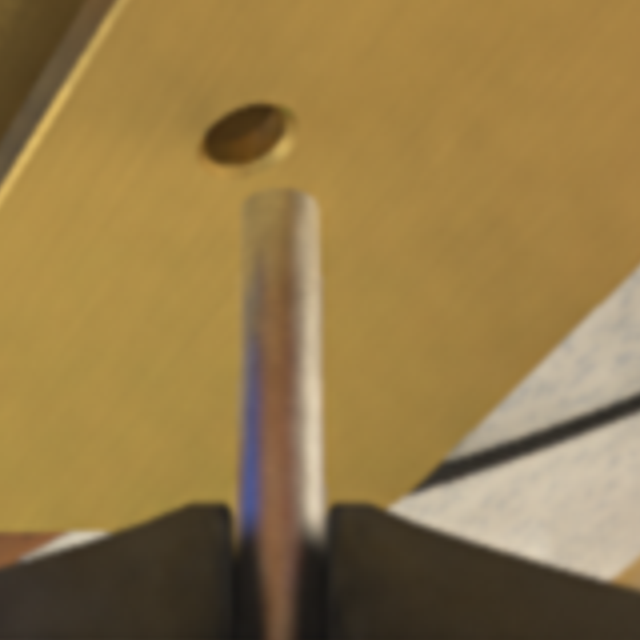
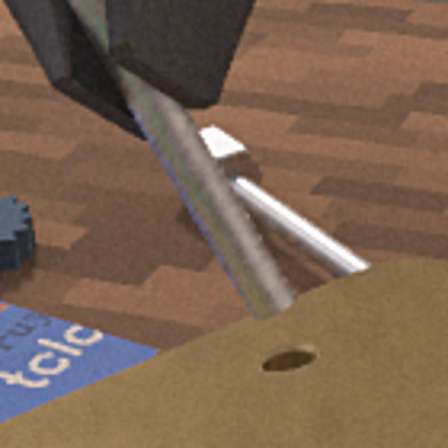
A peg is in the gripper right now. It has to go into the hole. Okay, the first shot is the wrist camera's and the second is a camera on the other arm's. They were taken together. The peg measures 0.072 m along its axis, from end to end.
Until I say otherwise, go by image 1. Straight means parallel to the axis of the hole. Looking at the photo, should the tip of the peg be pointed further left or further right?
It should be pointed further left.
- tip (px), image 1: (280, 212)
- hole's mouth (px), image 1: (248, 141)
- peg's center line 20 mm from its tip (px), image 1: (280, 441)
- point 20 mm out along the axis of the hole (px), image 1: (341, 337)
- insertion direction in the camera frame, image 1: [-0.35, -0.76, 0.55]
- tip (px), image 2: (276, 308)
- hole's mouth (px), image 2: (288, 357)
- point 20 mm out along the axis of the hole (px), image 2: (258, 211)
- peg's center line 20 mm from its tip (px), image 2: (196, 174)
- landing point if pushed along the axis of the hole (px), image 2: (286, 359)
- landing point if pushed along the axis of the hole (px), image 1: (249, 147)
